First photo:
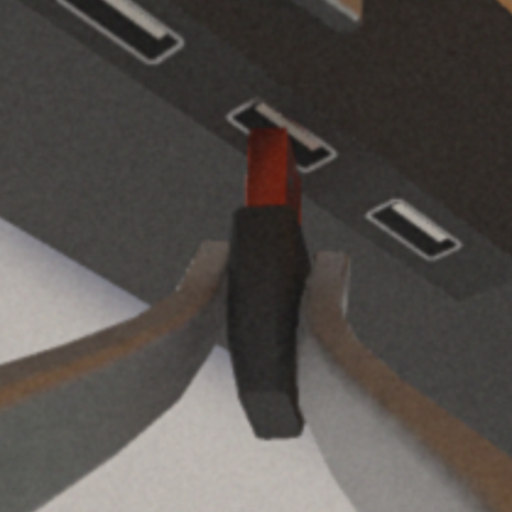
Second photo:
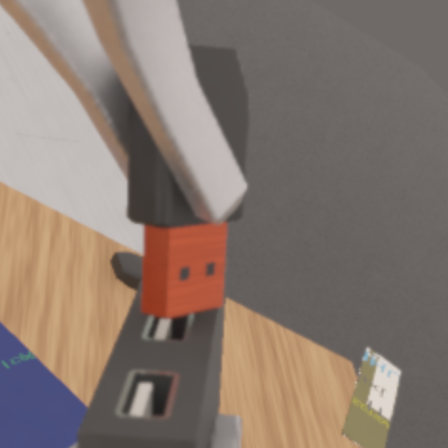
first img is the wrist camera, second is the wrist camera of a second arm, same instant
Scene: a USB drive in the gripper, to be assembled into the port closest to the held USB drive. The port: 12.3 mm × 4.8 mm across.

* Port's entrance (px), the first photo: (282, 135)
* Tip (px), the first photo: (275, 157)
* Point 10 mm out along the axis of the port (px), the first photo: (276, 203)
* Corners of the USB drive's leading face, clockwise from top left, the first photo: (247, 127), (286, 124), (302, 184), (265, 187)
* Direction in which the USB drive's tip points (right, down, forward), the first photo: [-0.04, -0.87, 0.48]
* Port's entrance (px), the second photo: (169, 324)
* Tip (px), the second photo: (182, 310)
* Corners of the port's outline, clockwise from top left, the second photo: (156, 308), (190, 310), (183, 341), (146, 338)
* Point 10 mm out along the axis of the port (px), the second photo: (171, 251)
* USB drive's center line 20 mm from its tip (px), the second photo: (189, 157)
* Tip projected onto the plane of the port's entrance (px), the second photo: (182, 323)
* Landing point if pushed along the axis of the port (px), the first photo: (277, 144)
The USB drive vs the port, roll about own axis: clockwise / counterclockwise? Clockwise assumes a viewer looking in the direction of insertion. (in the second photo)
Clockwise
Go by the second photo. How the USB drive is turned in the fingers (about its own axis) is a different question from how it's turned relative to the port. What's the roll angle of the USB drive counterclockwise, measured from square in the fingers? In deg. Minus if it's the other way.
8
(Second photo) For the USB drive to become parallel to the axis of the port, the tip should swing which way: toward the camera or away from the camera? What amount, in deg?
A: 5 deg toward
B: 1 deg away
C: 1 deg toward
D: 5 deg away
D
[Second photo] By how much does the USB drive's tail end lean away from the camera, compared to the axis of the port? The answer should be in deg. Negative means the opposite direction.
5
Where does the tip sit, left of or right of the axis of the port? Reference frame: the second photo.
Right
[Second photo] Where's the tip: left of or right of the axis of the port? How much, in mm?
2 mm right
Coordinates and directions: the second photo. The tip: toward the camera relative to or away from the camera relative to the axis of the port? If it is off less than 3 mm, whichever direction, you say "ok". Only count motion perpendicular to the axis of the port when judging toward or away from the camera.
ok
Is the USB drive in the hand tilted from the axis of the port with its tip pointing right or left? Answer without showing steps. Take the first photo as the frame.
Left
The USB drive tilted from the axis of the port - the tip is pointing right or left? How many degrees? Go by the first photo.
4 deg left
